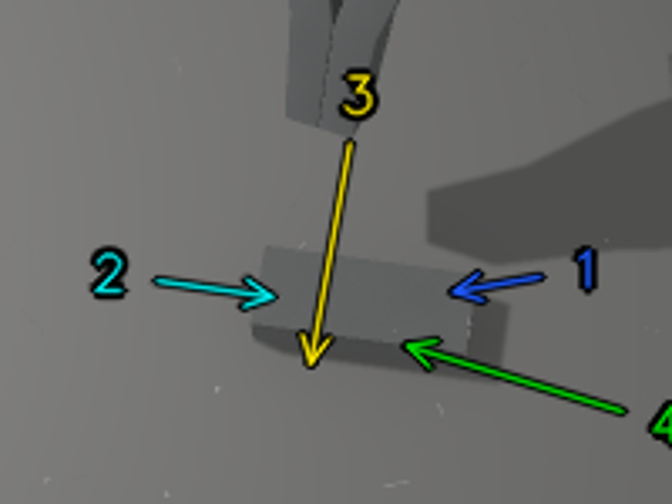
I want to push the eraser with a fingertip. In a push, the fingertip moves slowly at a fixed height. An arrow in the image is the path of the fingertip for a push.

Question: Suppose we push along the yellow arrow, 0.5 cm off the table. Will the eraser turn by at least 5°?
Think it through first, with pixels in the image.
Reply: The push goes from (349, 143) to (311, 363).
In the image, it goes mostly down.
The center of mass is at (364, 307).
The push's line passes left of the center of mass.
Pushing down, left of the center of mass, turns it counterclockwise.
Answer: Yes
